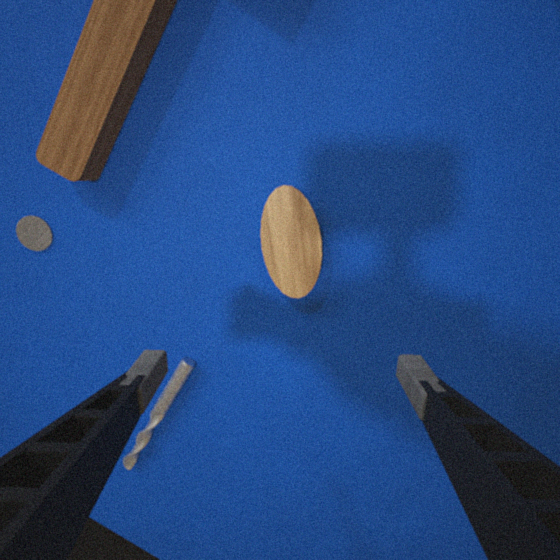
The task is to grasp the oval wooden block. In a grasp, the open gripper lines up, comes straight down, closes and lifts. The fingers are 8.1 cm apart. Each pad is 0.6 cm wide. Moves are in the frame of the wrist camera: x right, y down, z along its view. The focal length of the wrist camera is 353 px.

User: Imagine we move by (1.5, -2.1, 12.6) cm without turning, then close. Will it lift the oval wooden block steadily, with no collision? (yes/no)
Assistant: no

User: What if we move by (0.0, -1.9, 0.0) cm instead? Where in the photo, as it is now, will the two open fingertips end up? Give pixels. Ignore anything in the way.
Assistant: (168, 308) and (396, 312)

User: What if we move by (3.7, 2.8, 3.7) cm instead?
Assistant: (273, 402) and (450, 406)

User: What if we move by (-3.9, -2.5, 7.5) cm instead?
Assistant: (141, 287) and (284, 289)

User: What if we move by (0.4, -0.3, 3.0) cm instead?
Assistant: (198, 339) and (382, 342)

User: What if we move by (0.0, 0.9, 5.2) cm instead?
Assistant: (200, 355) and (362, 358)

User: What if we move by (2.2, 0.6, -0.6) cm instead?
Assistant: (227, 381) and (467, 386)

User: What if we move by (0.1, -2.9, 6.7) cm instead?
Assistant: (209, 280) and (358, 282)

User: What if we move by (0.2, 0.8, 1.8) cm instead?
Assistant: (185, 371) and (385, 374)
